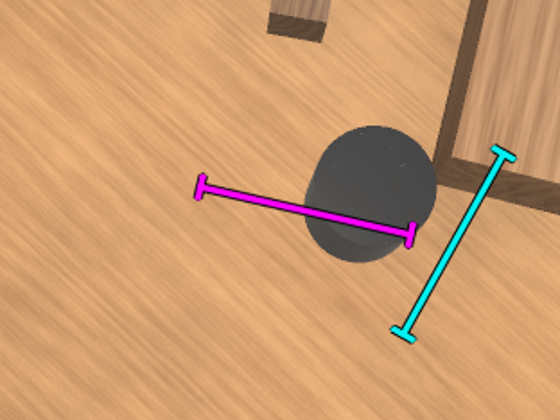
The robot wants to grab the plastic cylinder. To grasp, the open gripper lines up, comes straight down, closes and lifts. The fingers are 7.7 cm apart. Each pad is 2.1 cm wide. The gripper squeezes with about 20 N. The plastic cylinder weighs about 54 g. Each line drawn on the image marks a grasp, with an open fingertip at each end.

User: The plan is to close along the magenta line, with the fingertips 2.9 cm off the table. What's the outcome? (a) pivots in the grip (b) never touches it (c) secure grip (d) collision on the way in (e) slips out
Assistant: d
